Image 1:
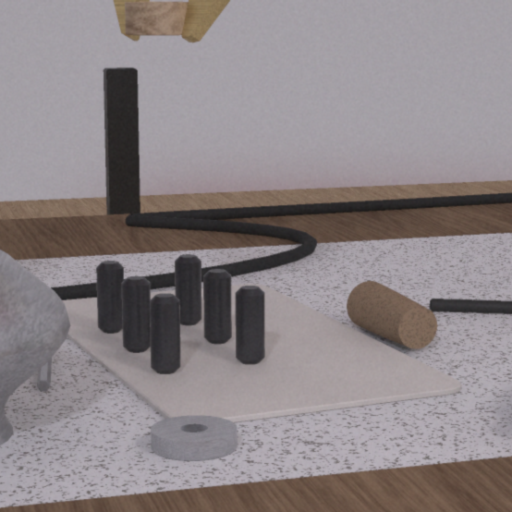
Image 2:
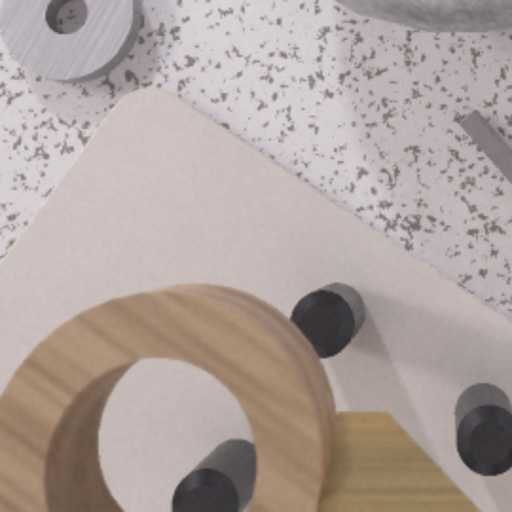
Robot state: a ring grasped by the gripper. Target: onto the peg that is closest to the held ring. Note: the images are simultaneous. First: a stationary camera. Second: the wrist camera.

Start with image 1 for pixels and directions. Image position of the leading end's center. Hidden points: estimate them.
[158, 34]

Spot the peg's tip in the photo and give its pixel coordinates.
[164, 295]

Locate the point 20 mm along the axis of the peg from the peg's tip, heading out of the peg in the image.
[163, 237]

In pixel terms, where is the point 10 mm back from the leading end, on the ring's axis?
[158, 3]

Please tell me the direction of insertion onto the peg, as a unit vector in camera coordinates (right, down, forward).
[0.00, 0.98, 0.20]

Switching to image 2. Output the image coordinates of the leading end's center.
[190, 436]

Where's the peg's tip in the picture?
[320, 325]

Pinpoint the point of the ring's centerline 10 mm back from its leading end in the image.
[153, 467]

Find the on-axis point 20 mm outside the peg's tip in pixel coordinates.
[303, 338]

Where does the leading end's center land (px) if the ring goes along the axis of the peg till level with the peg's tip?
[325, 325]

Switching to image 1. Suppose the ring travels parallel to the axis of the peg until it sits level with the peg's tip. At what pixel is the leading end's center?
[162, 294]
